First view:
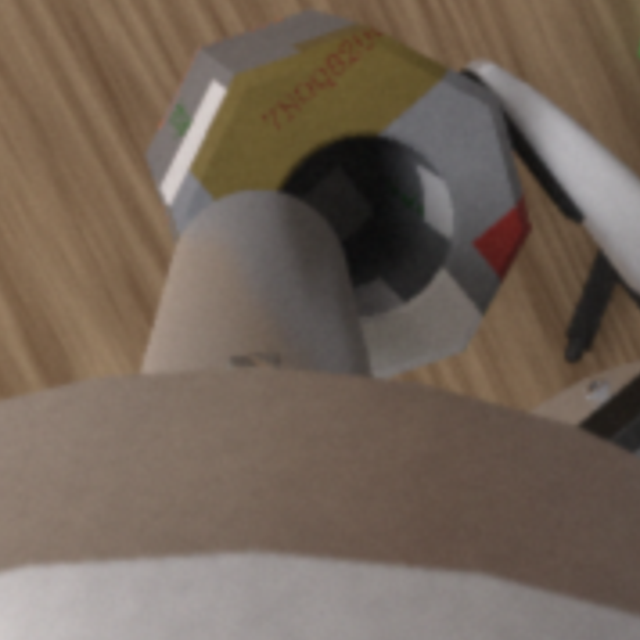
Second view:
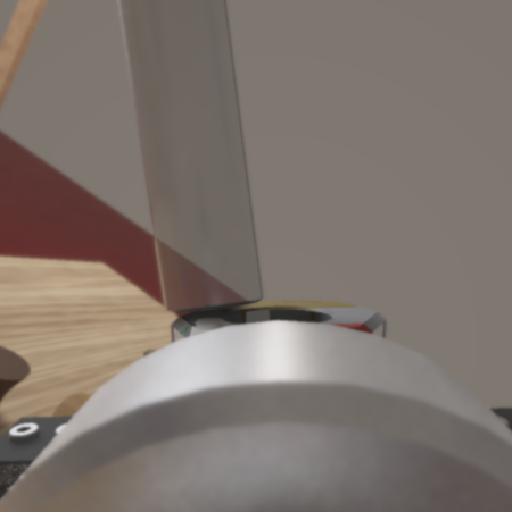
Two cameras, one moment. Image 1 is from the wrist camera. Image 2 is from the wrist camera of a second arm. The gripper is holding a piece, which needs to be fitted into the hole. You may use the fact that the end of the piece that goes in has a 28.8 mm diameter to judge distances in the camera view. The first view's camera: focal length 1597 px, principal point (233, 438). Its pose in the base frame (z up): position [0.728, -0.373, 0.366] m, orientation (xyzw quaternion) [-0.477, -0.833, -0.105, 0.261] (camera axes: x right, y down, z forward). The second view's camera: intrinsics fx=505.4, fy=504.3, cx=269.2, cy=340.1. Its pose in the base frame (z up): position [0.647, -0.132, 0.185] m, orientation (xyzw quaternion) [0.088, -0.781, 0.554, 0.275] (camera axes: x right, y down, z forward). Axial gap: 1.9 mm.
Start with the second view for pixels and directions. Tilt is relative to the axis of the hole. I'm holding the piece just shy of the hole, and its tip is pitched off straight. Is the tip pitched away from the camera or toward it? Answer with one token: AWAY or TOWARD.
TOWARD
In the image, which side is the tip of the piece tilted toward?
Right
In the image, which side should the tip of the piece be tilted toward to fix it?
Left
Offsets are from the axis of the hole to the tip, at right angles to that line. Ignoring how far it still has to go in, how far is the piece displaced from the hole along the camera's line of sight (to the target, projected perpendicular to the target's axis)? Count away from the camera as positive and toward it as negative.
+7.2 mm
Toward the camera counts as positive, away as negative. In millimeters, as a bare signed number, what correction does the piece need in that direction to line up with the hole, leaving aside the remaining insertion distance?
7.2
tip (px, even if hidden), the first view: (258, 276)
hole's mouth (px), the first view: (364, 228)
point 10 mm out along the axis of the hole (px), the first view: (376, 239)
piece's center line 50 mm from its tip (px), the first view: (257, 353)
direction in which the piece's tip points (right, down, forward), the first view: [0.02, -0.30, 0.95]
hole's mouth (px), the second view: (278, 315)
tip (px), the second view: (215, 306)
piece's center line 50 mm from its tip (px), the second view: (190, 128)
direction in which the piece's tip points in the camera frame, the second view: [0.12, 0.98, 0.14]
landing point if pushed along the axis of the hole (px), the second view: (215, 313)
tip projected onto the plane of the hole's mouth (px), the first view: (257, 274)
